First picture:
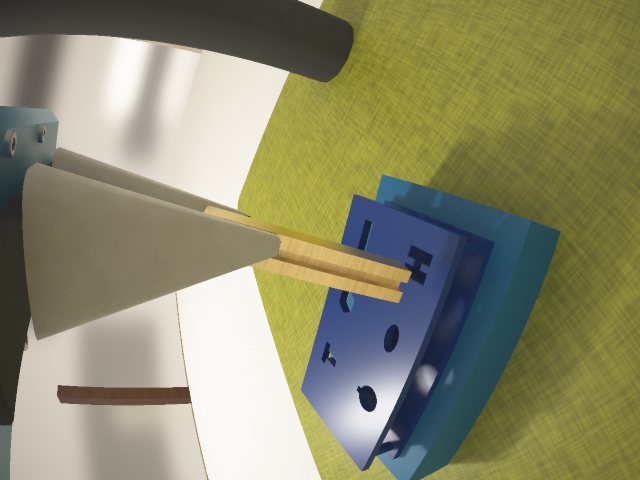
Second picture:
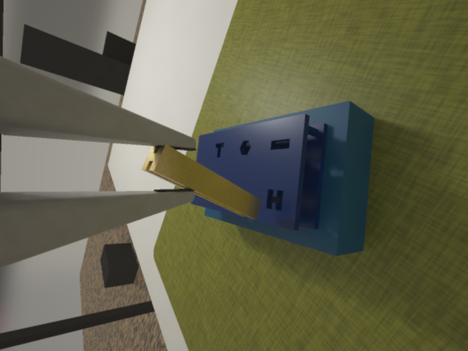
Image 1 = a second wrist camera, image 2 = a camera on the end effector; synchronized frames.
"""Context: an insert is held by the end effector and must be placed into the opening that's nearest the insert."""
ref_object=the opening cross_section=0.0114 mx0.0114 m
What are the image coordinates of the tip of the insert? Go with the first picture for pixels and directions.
(398, 281)
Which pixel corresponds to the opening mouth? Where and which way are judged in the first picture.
(416, 264)
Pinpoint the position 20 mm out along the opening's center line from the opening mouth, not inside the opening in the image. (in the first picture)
(376, 262)
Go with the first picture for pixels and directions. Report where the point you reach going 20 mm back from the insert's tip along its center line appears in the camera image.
(344, 266)
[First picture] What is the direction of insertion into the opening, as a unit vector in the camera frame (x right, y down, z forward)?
[0.85, 0.08, 0.52]
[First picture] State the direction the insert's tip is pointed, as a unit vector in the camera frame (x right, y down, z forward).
[0.92, 0.27, 0.28]
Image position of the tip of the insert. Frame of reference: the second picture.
(251, 208)
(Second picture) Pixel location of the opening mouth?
(274, 199)
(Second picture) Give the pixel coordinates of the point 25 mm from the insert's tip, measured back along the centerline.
(222, 193)
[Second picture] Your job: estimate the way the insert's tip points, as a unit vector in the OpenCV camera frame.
[0.64, 0.40, 0.66]
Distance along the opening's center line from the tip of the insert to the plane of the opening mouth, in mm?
13.7 mm
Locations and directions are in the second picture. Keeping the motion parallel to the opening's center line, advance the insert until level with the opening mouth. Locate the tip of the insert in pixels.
(268, 209)
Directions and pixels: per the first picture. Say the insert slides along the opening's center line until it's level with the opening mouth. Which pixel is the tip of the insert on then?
(424, 281)
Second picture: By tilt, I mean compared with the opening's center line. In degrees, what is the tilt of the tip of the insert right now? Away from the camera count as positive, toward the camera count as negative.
+7.3°
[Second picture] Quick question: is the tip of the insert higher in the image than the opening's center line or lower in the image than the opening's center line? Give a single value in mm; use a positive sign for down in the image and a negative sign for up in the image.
5.8
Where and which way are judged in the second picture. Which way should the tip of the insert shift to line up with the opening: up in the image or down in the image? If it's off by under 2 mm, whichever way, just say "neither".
up
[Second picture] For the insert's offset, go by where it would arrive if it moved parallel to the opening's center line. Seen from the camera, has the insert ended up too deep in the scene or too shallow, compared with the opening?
Too deep
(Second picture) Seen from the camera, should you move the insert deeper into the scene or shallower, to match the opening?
Shallower
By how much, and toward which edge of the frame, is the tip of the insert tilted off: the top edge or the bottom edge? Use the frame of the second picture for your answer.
16.4° toward the bottom edge
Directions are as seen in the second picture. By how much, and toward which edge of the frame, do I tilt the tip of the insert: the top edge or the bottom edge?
16.4° toward the top edge
